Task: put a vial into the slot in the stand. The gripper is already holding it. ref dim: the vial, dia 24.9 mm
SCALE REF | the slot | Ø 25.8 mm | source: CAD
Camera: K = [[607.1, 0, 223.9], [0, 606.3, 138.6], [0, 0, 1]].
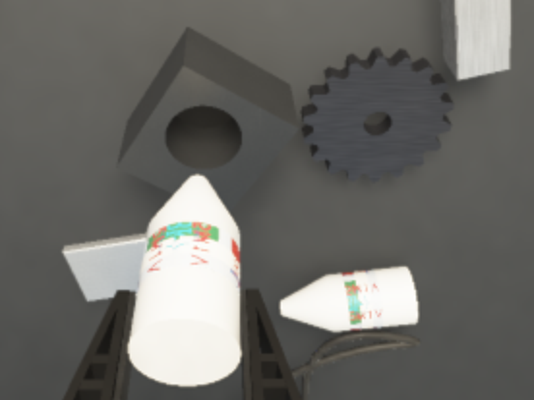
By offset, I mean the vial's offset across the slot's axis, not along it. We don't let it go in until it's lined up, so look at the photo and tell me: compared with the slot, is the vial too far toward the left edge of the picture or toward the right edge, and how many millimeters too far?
Toward the left edge, 1 mm
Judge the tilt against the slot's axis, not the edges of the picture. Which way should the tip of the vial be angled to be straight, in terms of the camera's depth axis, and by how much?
Away from the camera, 2°
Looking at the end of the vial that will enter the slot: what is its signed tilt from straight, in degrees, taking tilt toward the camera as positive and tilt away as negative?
2°
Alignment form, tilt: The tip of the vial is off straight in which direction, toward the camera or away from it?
The tip is off straight by 2° toward the camera.
